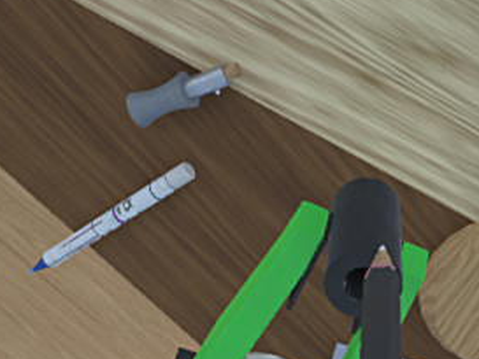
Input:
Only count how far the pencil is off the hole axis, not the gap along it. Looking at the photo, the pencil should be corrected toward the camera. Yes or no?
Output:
No
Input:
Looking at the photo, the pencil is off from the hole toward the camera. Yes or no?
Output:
Yes
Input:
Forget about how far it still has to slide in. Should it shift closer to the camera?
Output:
No
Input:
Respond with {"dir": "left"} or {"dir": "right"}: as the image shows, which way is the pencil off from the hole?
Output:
{"dir": "right"}
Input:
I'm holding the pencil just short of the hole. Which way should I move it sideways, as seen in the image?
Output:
Left.
